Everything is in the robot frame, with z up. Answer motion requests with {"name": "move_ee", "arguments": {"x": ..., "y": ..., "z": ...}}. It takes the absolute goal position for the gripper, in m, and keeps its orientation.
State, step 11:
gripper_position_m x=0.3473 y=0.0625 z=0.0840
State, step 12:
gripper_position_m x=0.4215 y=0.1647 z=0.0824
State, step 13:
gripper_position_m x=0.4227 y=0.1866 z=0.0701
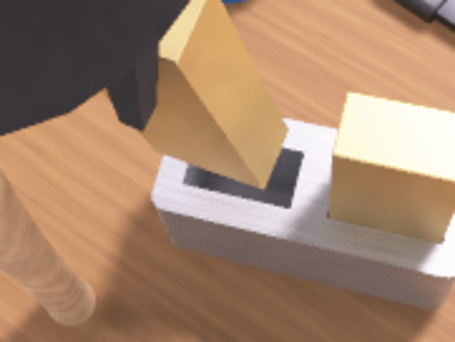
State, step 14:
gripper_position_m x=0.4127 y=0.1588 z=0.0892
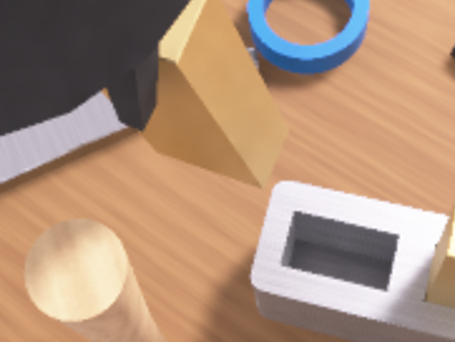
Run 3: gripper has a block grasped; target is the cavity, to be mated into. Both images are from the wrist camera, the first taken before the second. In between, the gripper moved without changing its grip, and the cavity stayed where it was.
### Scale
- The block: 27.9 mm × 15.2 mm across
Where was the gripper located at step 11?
x=0.3473 y=0.0625 z=0.0840

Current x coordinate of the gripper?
0.4127 m

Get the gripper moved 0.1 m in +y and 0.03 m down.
{"name": "move_ee", "arguments": {"x": 0.4127, "y": 0.2588, "z": 0.0592}}
